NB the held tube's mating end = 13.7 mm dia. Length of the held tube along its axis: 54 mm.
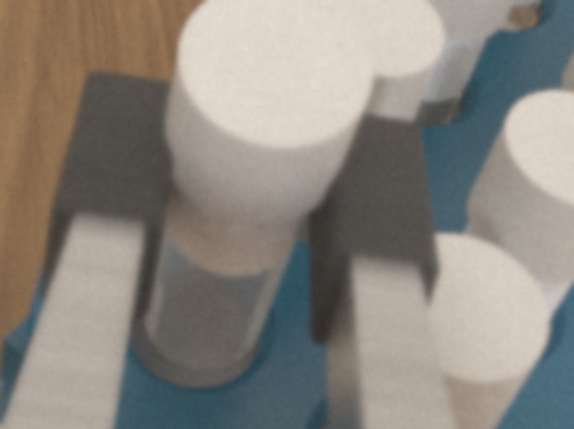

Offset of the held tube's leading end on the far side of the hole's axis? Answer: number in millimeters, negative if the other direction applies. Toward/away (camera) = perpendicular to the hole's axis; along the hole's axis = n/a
-0.2
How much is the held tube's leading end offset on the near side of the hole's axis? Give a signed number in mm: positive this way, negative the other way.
0.2
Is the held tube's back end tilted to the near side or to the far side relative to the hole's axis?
Near side
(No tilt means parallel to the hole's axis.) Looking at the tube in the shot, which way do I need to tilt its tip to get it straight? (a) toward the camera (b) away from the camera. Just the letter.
a
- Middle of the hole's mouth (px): (196, 319)
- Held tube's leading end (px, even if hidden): (202, 316)
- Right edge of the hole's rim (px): (261, 338)
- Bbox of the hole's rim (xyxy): [128, 262, 263, 380]
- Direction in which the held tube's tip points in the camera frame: [-0.17, 0.56, 0.81]
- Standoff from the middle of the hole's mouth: 1.2 mm
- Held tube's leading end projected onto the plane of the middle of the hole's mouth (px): (200, 322)
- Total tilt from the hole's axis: 10.3°
